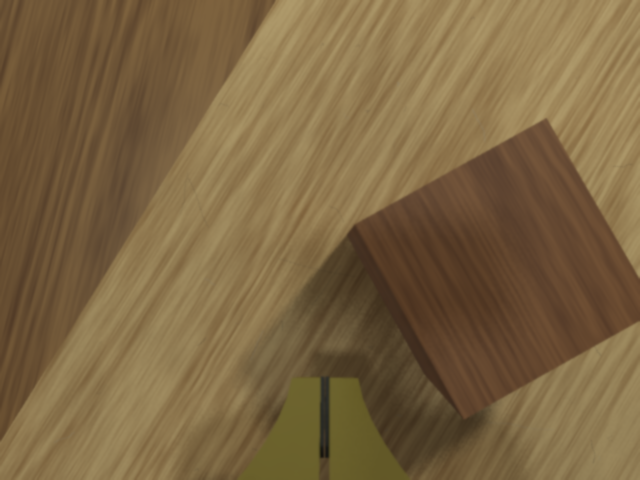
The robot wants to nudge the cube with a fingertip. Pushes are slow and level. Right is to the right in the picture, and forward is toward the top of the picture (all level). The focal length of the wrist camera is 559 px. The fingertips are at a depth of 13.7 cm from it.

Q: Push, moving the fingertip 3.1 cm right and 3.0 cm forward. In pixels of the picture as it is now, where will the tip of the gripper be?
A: (449, 259)

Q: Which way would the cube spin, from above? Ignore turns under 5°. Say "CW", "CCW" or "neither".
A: CW

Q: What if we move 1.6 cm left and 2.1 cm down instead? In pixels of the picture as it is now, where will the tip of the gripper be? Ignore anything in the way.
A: (269, 366)
